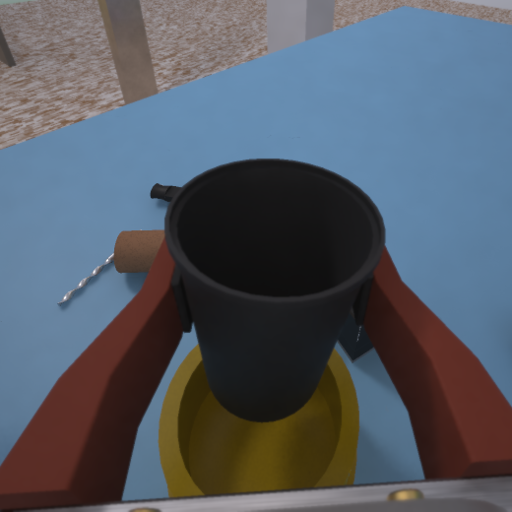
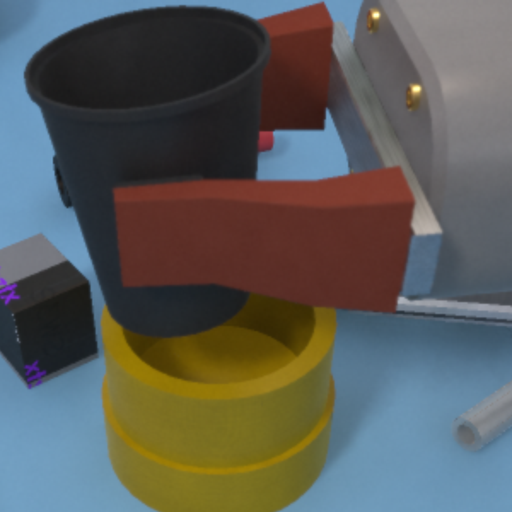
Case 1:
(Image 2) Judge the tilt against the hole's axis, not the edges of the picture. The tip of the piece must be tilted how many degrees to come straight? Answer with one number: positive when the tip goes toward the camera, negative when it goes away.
-4°

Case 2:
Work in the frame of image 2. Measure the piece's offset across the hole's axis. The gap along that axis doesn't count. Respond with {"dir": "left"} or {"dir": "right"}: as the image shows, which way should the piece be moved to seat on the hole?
{"dir": "right"}

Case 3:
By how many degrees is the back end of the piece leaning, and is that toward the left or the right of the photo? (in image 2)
5°, toward the left.

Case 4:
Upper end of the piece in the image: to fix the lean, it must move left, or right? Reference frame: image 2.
right

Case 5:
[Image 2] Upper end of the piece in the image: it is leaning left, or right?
left
